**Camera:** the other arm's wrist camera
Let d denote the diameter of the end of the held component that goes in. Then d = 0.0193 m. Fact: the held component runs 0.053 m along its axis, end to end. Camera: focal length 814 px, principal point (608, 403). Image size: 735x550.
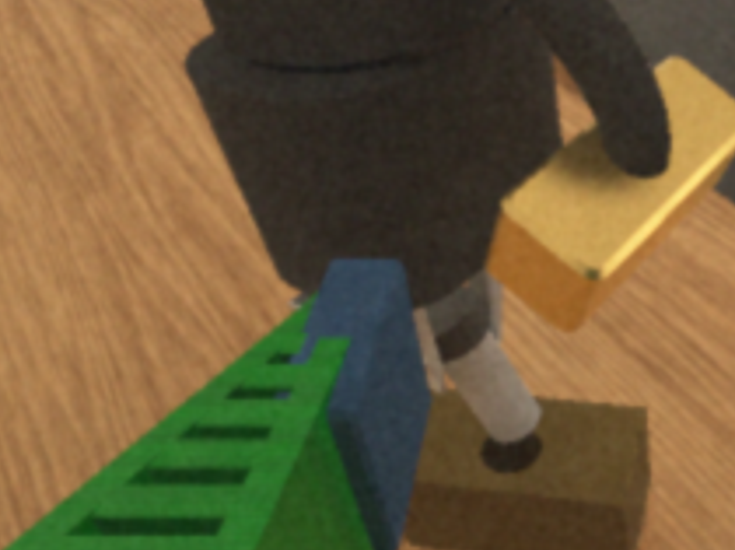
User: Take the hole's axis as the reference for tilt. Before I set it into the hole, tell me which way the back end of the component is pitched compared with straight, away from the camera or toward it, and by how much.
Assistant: Away from the camera by 5°
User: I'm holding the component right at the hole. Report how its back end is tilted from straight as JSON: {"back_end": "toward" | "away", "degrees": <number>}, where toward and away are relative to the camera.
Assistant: {"back_end": "away", "degrees": 5}
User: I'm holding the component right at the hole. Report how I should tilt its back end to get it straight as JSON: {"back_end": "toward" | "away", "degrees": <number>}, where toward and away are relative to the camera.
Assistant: {"back_end": "toward", "degrees": 5}
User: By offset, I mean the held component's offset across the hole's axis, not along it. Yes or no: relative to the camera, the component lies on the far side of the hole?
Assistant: Yes
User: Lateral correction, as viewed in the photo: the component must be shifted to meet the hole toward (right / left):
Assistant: Left
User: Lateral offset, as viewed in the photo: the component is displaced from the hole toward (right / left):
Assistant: Right
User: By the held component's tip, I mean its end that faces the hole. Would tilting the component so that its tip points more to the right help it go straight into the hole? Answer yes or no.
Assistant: no
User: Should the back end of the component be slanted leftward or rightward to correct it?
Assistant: It should be slanted rightward.
